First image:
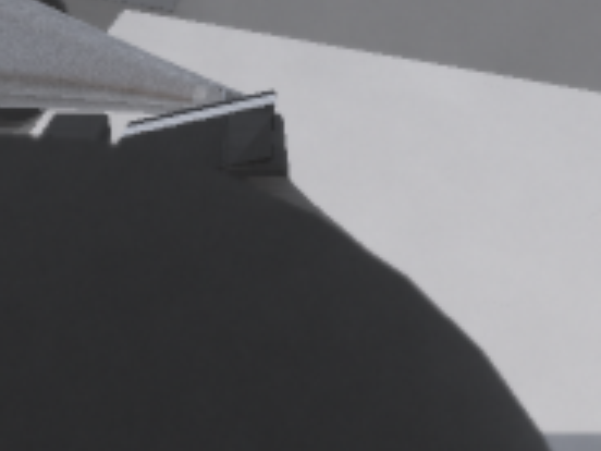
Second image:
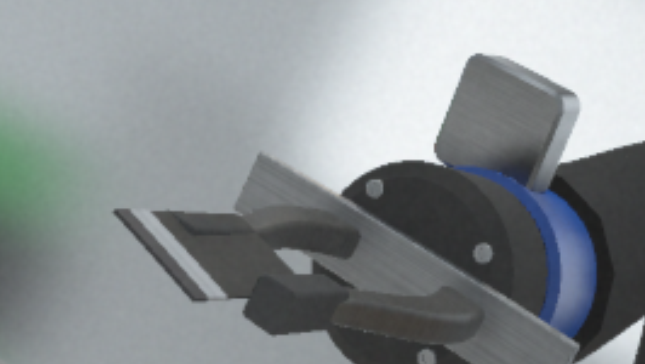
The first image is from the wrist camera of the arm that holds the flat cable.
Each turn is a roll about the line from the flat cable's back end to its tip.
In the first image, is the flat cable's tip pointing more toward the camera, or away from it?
away
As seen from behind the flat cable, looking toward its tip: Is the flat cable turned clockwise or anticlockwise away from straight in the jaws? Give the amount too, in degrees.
13 degrees anticlockwise
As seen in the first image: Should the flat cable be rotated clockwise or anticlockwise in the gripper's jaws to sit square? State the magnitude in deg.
13 degrees clockwise
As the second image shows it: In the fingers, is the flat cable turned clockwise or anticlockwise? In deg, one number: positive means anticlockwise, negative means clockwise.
-13
